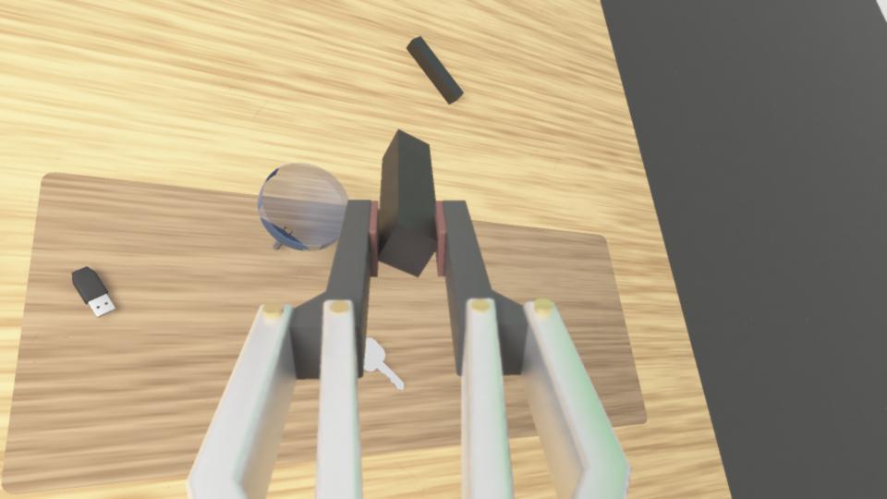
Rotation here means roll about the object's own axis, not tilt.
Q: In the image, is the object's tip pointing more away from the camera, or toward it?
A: Away
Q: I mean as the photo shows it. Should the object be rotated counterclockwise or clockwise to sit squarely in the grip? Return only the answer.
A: Counterclockwise
